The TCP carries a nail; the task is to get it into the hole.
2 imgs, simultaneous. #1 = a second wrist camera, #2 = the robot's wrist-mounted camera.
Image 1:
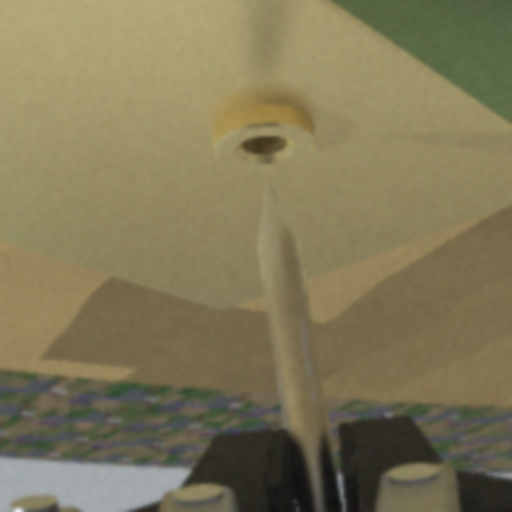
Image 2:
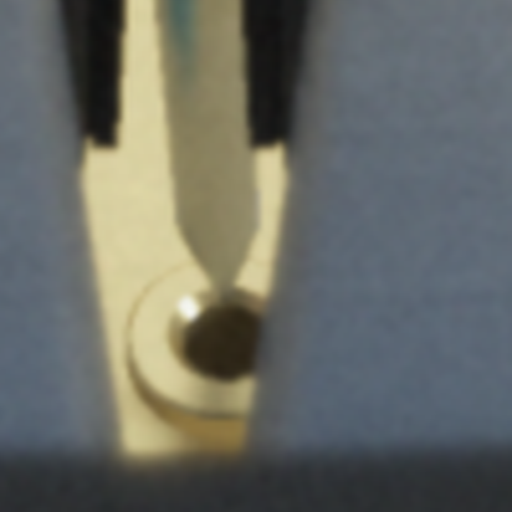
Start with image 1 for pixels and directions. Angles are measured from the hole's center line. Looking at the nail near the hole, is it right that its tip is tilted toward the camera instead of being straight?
Yes
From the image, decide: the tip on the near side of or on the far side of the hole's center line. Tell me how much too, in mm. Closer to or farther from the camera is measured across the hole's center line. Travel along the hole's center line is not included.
0.1 mm to the near side
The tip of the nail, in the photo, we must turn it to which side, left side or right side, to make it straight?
right
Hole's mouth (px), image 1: (265, 150)
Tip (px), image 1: (269, 183)
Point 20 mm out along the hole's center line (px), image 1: (276, 293)
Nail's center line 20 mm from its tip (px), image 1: (292, 332)
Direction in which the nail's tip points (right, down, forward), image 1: [-0.16, -0.91, 0.37]
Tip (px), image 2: (224, 297)
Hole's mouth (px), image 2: (227, 334)
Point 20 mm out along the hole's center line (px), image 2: (231, 166)
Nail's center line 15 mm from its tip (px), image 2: (212, 152)
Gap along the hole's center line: 4.9 mm
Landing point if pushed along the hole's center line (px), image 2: (223, 335)
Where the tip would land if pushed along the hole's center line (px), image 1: (266, 149)
